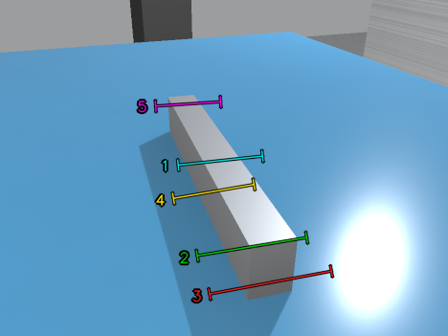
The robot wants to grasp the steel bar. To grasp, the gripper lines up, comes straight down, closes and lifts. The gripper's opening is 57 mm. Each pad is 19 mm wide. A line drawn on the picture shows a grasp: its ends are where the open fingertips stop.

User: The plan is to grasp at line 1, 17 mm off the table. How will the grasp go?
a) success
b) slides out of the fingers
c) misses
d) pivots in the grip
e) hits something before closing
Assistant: a
